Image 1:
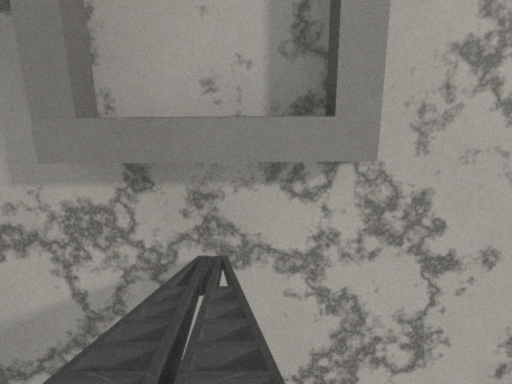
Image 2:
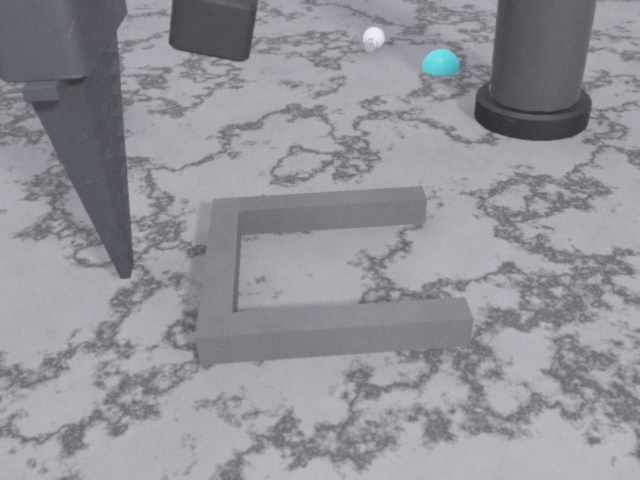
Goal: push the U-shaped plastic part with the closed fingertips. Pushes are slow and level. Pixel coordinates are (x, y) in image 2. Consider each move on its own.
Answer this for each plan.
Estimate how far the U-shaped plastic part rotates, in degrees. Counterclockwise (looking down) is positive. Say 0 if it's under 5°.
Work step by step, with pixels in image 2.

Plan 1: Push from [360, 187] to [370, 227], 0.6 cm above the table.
Center of mass: [298, 265]
Looking along the push, its line passes 4.5 cm left of the center of mass.
Pushing on the left turns it clockwise.
Answer: -12

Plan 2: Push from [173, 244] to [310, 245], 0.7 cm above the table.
Center of mass: [298, 265]
Looking along the push, its line passes 2.3 cm left of the center of mass.
Pushing on the left turns it clockwise.
Answer: -15

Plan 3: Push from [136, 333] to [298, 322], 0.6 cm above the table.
Center of mass: [298, 265]
Looking along the push, its line passes 4.6 cm right of the center of mass.
Pushing on the right turns it counterclockwise.
Answer: 21

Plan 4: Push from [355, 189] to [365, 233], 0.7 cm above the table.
Center of mass: [298, 265]
Looking along the push, its line passes 4.1 cm left of the center of mass.
Pushing on the left turns it clockwise.
Answer: -14

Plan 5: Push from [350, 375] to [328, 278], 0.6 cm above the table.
Center of mass: [298, 265]
Looking along the push, its line passes 1.5 cm right of the center of mass.
Pushing on the right turns it counterclockwise.
Answer: 9

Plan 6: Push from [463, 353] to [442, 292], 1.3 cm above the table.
Center of mass: [298, 265]
Looking along the push, its line passes 7.3 cm right of the center of mass.
Pushing on the right turns it counterclockwise.
Answer: 14

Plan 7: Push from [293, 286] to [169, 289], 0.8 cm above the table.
Center of mass: [298, 265]
Looking along the push, its line passes 1.7 cm left of the center of mass.
Pushing on the left turns it clockwise.
Answer: -6
